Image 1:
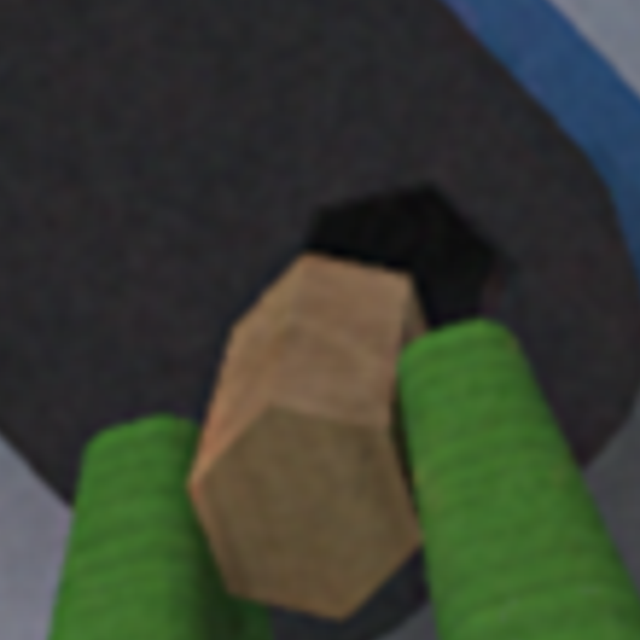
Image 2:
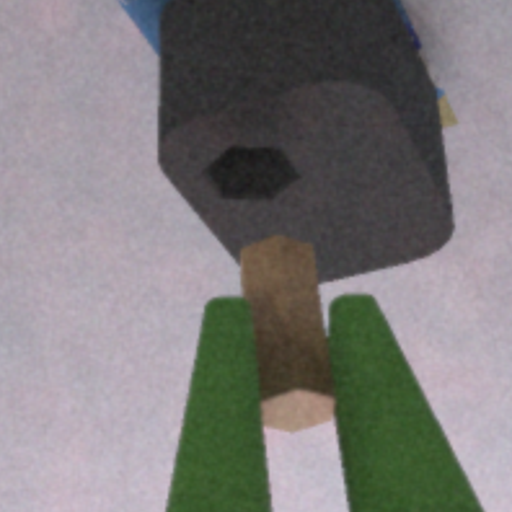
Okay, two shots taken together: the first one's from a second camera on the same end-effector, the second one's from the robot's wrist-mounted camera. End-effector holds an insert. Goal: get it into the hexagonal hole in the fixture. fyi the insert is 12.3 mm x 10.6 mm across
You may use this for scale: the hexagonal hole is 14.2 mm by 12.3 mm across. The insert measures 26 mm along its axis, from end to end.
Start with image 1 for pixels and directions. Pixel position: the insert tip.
x=337, y=351
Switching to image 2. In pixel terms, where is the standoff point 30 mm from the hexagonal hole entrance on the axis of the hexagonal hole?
x=256, y=343
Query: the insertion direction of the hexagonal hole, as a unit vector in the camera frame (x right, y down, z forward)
[0.01, -0.85, 0.52]
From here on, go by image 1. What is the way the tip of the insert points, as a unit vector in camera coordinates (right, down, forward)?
[0.15, -0.32, 0.94]
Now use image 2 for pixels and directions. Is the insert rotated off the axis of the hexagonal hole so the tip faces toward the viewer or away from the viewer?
Away
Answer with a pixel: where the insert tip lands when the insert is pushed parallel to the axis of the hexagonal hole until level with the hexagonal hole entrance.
x=272, y=179
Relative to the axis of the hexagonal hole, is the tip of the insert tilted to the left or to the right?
Left
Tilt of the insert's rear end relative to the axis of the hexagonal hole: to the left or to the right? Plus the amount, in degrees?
4° right
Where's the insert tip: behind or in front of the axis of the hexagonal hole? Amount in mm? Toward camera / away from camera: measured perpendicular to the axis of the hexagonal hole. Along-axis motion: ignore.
2 mm behind
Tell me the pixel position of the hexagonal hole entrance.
x=250, y=174
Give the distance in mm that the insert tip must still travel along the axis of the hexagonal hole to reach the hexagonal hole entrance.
15 mm
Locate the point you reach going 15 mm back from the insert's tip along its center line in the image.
x=286, y=343
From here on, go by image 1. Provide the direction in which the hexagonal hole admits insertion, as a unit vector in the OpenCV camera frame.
[0.11, -0.25, 0.96]
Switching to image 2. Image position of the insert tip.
x=275, y=259
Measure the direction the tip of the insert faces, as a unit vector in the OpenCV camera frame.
[-0.06, -0.82, 0.57]
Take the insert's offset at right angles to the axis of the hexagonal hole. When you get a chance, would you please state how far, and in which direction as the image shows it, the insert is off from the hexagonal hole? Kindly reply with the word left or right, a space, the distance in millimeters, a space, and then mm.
right 3 mm
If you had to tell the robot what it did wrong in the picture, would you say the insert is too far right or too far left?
I'd say it's too far right.
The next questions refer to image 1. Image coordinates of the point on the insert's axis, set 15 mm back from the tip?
x=320, y=438
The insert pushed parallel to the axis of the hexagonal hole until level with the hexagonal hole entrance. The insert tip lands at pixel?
x=340, y=292
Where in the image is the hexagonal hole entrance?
x=399, y=296
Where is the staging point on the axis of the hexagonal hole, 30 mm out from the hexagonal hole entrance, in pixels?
x=401, y=425
